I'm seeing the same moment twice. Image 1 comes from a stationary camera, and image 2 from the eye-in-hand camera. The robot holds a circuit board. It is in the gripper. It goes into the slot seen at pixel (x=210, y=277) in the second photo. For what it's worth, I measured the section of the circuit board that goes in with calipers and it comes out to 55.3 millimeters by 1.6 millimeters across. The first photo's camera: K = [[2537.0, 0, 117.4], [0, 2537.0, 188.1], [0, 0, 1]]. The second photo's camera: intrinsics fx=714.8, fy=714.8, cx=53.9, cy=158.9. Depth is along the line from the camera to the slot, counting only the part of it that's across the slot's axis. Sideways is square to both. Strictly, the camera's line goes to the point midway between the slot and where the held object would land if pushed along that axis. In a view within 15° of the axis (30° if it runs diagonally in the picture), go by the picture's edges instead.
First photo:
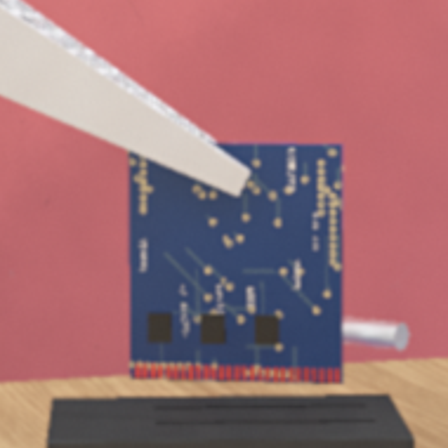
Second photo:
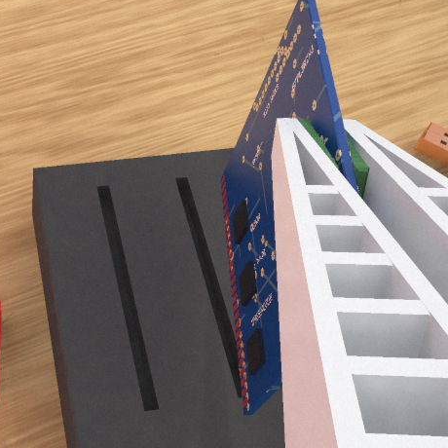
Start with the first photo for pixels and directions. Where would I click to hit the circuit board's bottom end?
[236, 381]

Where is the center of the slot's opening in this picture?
[265, 422]

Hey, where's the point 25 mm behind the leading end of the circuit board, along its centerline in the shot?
[235, 285]

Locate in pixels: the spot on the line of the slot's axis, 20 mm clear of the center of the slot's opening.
[264, 345]

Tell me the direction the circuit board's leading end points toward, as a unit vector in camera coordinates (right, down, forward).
[0.01, 0.99, 0.11]

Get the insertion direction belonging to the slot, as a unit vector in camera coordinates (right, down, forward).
[0.01, 0.99, 0.11]

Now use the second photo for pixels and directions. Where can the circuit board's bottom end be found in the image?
[234, 286]

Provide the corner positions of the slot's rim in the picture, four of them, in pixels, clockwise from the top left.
[175, 178], [187, 177], [252, 395], [238, 397]

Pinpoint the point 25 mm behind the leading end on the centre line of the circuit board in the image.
[266, 232]

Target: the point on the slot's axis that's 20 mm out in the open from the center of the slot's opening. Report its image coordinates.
[230, 237]

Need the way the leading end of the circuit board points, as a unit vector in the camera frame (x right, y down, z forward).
[-0.04, 0.56, 0.83]

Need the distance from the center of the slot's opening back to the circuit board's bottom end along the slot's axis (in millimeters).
10.9 mm

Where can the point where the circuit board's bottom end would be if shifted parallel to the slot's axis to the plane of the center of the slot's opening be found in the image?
[222, 306]

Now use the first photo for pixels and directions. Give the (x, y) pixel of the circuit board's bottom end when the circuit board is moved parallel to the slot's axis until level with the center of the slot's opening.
[236, 423]

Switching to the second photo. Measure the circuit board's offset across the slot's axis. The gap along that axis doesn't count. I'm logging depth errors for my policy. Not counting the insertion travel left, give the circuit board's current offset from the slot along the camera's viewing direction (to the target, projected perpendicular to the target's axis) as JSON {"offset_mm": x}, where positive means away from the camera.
{"offset_mm": -5.1}

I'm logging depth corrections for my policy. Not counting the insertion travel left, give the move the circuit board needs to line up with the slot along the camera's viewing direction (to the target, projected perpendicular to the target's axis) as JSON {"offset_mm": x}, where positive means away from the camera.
{"offset_mm": 5.1}

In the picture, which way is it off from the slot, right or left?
right

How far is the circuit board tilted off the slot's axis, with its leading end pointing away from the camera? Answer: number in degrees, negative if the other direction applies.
0

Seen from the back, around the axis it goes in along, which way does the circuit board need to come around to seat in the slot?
Counterclockwise

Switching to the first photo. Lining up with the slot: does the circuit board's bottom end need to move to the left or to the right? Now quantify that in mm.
Right, 7.5 mm

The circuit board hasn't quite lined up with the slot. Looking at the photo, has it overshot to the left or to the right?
It has overshot to the left.
